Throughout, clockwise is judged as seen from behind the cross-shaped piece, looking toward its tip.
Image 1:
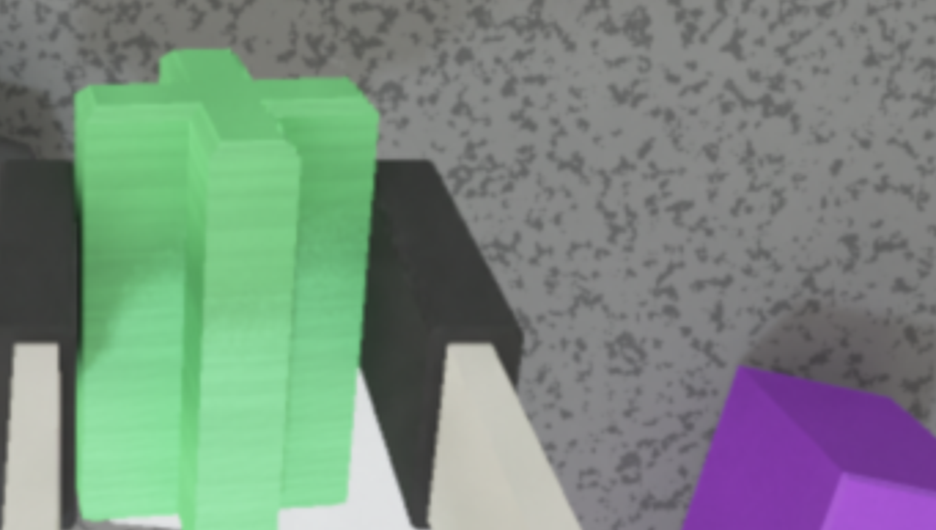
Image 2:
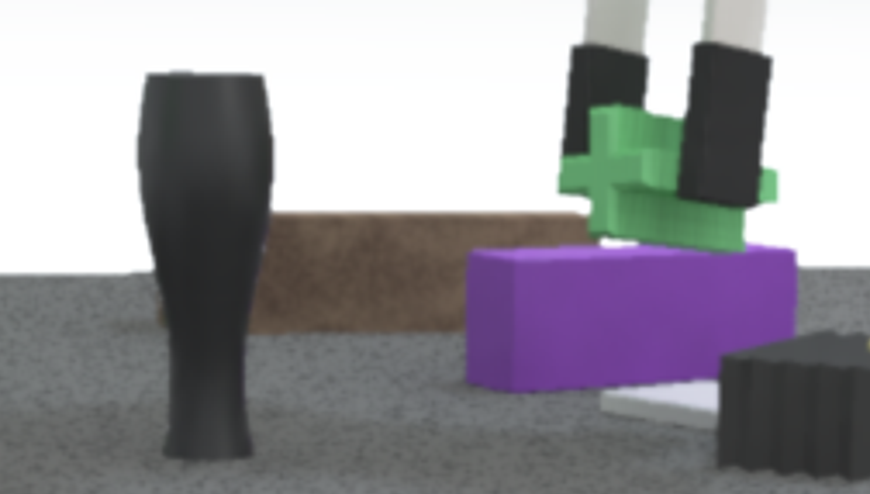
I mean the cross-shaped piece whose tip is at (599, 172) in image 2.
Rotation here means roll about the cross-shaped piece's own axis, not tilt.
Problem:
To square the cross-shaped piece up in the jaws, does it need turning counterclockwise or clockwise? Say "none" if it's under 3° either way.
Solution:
counterclockwise
